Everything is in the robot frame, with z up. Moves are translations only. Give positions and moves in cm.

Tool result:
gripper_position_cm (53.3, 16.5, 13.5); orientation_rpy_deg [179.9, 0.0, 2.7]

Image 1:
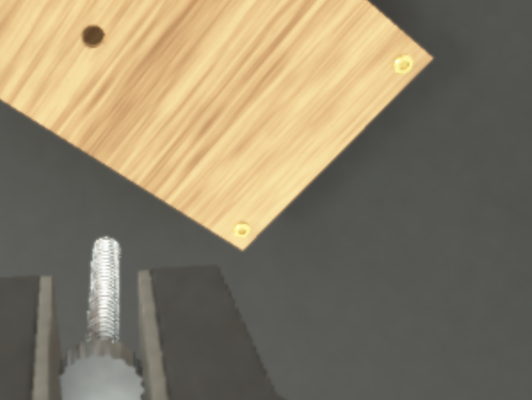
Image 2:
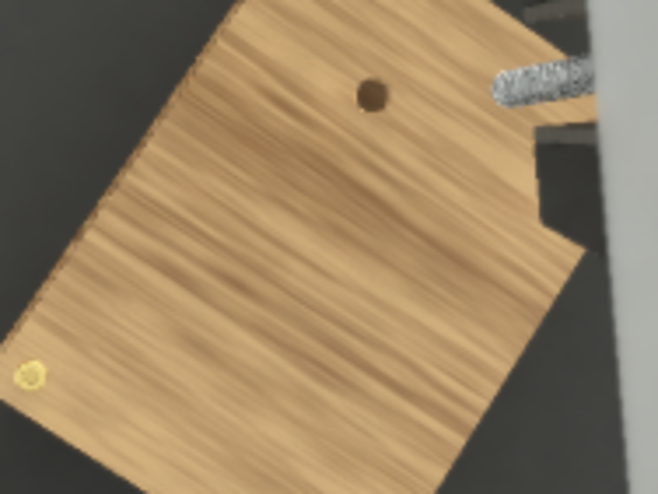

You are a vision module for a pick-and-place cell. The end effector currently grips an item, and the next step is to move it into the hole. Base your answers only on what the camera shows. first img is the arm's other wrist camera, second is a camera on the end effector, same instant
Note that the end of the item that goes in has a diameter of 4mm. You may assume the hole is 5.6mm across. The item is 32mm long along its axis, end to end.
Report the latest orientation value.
[179.9, 0.0, 2.7]
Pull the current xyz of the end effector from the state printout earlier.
(53.3, 16.5, 13.5)
